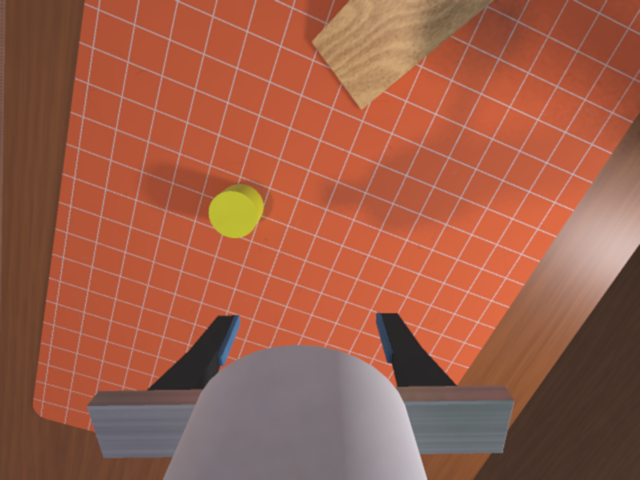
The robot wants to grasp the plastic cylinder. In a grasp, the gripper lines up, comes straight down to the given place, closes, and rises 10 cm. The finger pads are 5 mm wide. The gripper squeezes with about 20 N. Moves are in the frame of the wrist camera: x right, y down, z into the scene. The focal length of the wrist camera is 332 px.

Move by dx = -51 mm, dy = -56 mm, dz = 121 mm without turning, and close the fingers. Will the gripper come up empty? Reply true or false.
false

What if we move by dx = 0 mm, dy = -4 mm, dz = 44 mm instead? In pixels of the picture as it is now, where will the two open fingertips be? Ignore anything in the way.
(259, 293) and (362, 291)

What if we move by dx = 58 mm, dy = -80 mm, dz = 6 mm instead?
(377, 130) and (508, 128)

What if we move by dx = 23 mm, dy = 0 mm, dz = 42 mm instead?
(301, 300) and (405, 299)

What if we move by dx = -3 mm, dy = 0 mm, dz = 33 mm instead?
(248, 304) and (358, 302)

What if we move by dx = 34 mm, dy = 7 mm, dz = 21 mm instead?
(321, 322) and (438, 320)

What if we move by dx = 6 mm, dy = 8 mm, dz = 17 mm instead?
(262, 327) and (383, 325)

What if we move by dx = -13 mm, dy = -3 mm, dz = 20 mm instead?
(222, 301) and (341, 300)
